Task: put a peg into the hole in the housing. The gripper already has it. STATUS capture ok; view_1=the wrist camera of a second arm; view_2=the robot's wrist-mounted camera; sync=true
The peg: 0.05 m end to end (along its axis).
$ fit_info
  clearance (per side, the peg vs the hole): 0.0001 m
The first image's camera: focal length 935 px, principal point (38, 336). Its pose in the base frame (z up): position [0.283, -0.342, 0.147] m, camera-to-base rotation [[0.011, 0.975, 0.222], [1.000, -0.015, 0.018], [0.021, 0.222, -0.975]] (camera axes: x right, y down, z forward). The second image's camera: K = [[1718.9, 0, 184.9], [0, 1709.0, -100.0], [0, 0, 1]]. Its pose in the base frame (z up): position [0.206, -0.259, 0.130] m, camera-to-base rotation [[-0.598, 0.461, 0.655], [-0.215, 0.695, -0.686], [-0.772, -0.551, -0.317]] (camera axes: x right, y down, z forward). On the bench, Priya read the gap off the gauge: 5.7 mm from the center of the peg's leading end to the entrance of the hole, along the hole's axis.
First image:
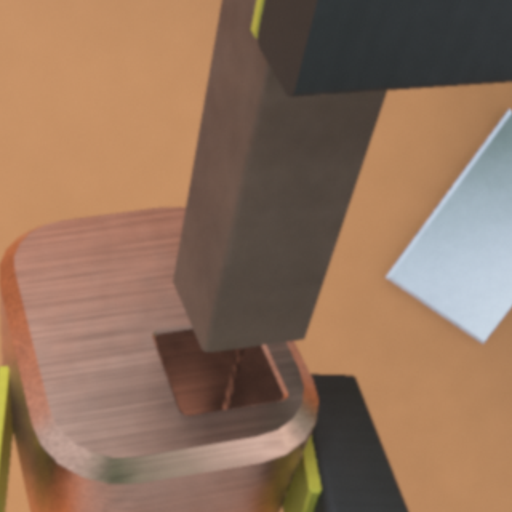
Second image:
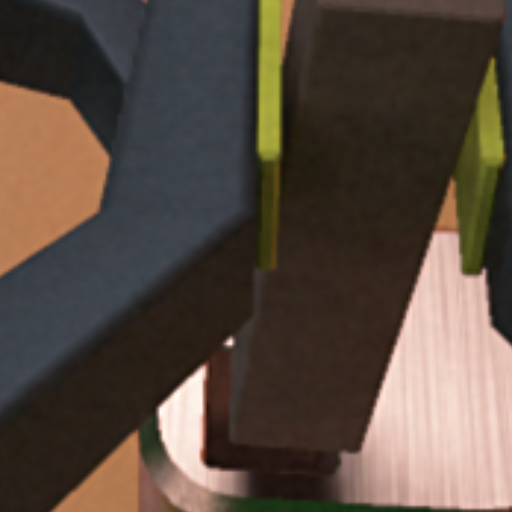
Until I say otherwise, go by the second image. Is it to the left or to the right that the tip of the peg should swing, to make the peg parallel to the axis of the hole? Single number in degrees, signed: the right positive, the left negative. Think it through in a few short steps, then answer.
Tip at (295, 388)
30 mm back along its center line: (353, 158)
If it were straight, that would be at (324, 143)
The difference has a component of 30.6 px to the right
At about 16.66 px/mm, that's 30.6 / 16.66 = 1.8 mm
Its tail end leans asin(1.8 / 30) = 3° that way, so its tip points to the left
So: 3
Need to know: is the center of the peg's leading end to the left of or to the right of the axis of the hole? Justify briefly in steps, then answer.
Tip at (295, 388), hole at (271, 408)
Gap along the axis ≈ 5.7 mm
Pushed straight in, it lands at (291, 425)
Its miss has a component of 21.7 px to the right
Scale that way ≈ 13.27 px/mm
Offset = 21.7 / 13.27 = 1.6 mm
So: Right
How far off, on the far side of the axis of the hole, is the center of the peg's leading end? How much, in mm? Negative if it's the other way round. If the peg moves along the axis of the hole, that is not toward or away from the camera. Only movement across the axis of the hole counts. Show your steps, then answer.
The second image: tip at (295, 388), hole at (271, 408)
The first image: tip at (236, 309), hole at (218, 364)
Let g be the gap along the axis, d the offset away from the second image's camera, and s the offset to the right in the second image
s ≈ 1.6 mm
In the second image it looks 1.6 mm out along the axis: 0.47 g + 0.88 d - 0.01 s = 1.6
In the first image it looks 5.2 mm out along the axis: 0.64 g - 0.3 d + 0.71 s = 5.2
Solving: g = 5.8 mm, d = -1.2 mm
So: -1.2
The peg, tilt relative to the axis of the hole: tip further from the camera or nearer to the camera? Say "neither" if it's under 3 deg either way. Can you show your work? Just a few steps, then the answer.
Tip at (295, 388)
30 mm back along its center line: (353, 158)
If it were straight, that would be at (324, 143)
The difference has a component of 10.6 px nearer to the camera
At about 13.36 px/mm, that's 10.6 / 13.36 = 0.8 mm
Its tail end leans asin(0.8 / 30) = 2° that way, so its tip points further from the camera
So: neither
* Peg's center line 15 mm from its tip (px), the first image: (270, 173)
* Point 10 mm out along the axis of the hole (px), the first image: (236, 291)
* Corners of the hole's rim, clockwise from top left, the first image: (153, 332), (250, 317), (286, 397), (183, 414)
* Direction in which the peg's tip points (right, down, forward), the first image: [-0.02, 0.69, 0.72]
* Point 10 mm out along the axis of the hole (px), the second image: (277, 340)
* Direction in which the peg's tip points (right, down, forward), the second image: [-0.07, 0.67, 0.74]
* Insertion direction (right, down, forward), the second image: [-0.01, 0.70, 0.71]
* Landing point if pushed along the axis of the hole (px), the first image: (226, 349)
